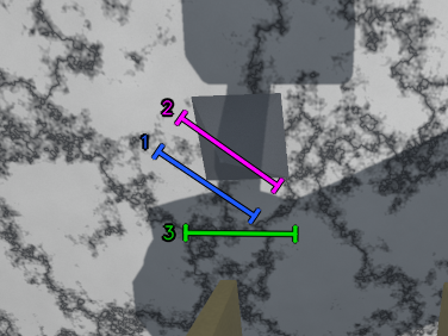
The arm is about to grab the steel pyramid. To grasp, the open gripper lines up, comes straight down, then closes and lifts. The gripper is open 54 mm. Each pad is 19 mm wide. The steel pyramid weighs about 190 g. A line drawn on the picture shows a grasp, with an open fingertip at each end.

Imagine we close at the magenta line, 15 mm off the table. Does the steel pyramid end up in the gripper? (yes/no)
no
